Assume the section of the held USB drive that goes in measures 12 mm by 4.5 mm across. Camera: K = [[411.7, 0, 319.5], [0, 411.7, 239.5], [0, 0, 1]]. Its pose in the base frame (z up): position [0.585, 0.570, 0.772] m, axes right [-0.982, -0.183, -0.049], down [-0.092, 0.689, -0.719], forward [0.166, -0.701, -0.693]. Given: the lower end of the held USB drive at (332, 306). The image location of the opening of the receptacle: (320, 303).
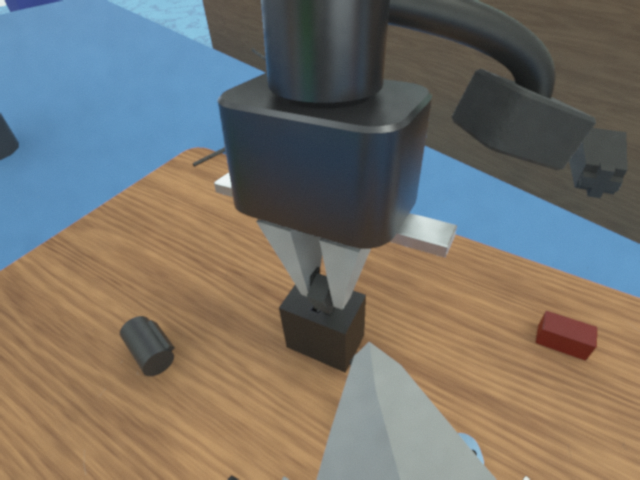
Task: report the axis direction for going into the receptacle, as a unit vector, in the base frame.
[0.00, 0.00, -1.00]

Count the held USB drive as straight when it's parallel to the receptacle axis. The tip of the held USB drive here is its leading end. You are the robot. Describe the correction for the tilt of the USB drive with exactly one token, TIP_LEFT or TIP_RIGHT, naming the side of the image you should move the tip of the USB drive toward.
TIP_LEFT

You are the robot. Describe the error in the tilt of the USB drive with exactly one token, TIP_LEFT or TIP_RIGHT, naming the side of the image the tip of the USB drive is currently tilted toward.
TIP_RIGHT

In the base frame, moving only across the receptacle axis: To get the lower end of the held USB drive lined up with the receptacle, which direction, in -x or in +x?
+x

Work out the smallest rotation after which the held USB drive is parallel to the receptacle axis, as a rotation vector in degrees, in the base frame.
[20, -7, 0]

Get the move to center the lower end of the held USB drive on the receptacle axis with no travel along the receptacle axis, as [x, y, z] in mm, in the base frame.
[7.3, -2.2, 0.0]

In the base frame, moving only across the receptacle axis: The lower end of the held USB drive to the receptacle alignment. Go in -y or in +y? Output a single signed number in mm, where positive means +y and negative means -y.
-2.2

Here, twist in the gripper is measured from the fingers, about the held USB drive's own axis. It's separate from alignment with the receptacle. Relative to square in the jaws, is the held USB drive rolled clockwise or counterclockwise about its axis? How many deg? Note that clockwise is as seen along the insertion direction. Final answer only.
0 degrees

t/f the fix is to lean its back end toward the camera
false

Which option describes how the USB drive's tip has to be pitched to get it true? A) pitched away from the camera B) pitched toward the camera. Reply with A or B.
B

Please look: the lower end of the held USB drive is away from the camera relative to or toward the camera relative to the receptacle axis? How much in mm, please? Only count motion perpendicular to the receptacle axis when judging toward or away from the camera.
toward, 3.8 mm

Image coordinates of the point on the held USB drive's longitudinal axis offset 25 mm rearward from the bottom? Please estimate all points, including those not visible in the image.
(322, 290)

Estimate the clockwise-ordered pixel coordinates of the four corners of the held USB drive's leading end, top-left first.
(332, 295), (340, 297), (331, 317), (324, 314)

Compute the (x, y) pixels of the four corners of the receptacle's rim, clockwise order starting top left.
(321, 294), (329, 297), (319, 313), (310, 310)

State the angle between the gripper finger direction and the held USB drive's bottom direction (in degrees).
28 degrees

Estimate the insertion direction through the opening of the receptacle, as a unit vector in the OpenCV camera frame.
[0.05, 0.72, 0.69]

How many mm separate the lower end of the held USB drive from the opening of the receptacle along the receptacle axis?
2.2 mm

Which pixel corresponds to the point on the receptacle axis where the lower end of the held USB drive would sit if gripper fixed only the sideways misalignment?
(319, 301)

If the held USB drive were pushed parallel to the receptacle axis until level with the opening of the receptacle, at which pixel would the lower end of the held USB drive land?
(332, 308)
